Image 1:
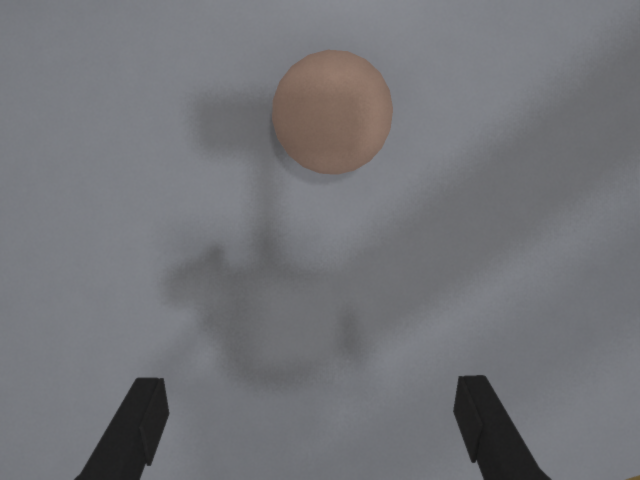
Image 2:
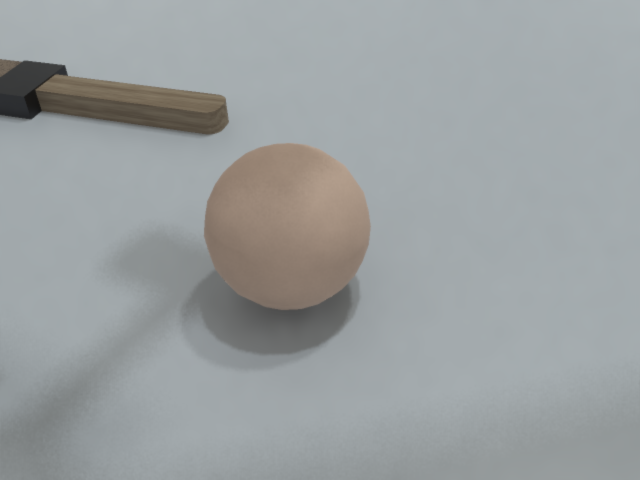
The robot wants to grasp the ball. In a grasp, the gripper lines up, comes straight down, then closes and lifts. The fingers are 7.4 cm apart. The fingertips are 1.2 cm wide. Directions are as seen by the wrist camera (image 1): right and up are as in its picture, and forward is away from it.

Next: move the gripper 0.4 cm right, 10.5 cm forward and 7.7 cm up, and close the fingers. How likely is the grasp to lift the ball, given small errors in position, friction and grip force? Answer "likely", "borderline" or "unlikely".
borderline
